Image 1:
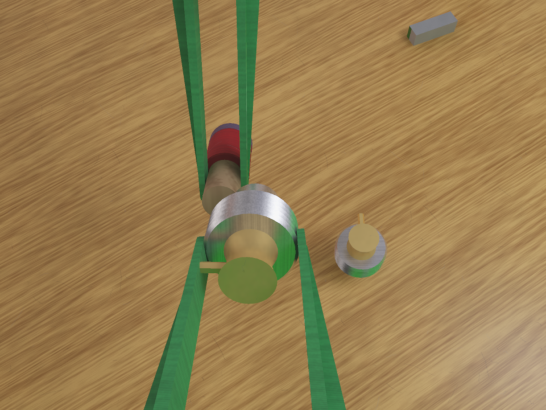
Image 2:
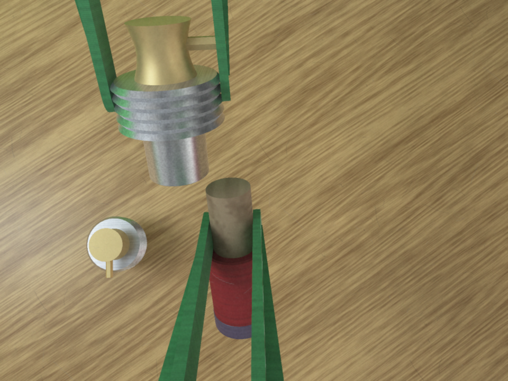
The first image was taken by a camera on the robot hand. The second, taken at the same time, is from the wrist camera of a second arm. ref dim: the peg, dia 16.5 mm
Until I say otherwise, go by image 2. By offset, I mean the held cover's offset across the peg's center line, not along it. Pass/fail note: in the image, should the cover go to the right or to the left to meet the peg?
To the right
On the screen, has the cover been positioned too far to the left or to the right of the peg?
It has been positioned too far to the left.
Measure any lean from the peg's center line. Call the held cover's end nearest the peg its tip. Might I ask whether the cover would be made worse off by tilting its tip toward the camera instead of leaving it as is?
No
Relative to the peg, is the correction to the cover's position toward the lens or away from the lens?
Away from the lens
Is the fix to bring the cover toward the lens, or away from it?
Away from the lens, 1.4 mm.
